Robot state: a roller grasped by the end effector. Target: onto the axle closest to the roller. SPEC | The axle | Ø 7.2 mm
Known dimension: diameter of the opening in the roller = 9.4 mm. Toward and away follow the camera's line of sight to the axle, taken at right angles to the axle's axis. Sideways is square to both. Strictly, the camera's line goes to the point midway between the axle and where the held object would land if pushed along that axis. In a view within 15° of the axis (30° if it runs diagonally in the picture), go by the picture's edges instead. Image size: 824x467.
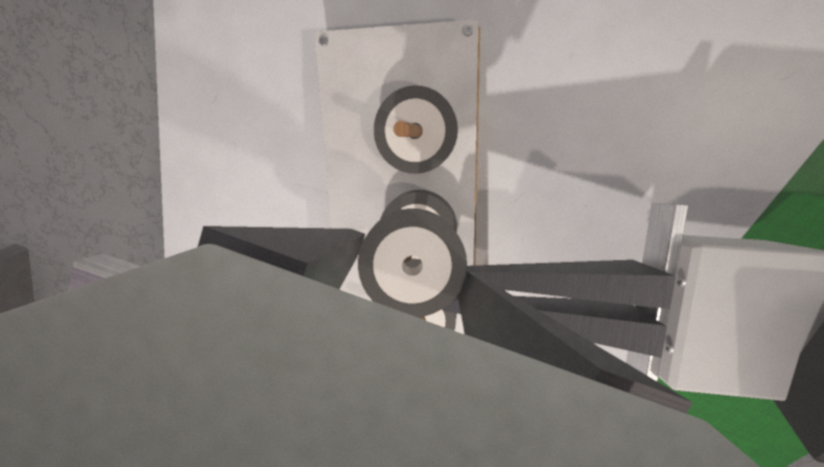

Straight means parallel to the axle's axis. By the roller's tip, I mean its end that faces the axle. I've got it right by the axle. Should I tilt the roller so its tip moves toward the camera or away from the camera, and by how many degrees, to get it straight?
Tip toward the camera, 8.4°

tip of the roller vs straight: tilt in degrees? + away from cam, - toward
+8.4°

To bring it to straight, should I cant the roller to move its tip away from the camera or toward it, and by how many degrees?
Tip toward the camera, 8.4°

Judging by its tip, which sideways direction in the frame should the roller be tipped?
Right

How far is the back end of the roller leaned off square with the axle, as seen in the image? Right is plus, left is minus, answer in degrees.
5.1°

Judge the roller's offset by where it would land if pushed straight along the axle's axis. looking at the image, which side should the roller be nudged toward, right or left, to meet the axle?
left
